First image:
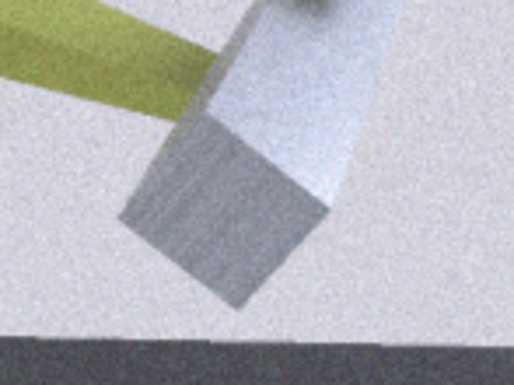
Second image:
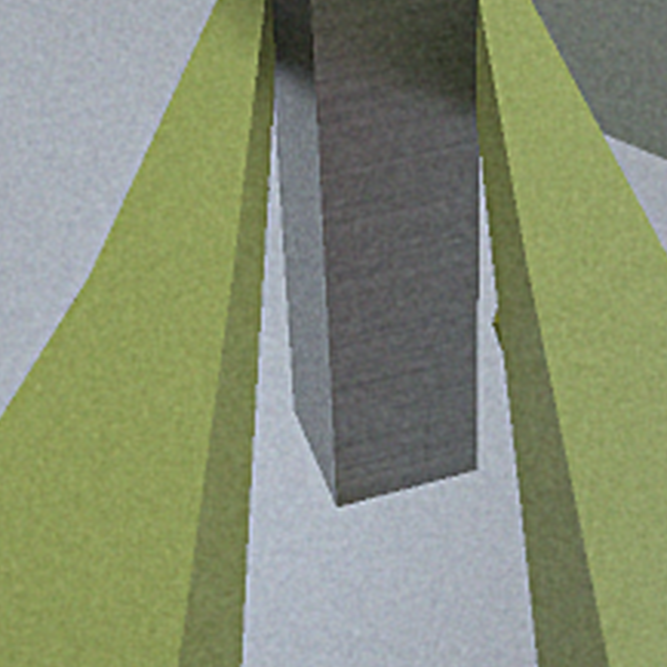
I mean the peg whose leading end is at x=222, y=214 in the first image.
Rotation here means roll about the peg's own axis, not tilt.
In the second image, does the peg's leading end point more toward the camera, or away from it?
Away
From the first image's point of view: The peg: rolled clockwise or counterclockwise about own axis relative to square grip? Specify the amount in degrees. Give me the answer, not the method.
Clockwise, 18°
